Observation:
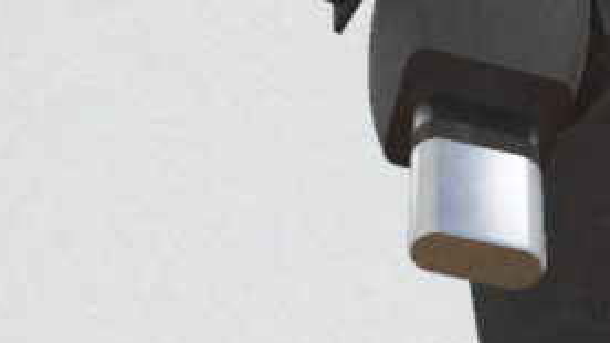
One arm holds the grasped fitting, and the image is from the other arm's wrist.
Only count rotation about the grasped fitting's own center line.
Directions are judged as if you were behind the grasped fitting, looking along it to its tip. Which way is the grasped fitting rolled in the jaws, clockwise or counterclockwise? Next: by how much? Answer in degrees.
clockwise, 19°
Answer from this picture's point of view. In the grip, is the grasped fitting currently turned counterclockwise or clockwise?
counterclockwise
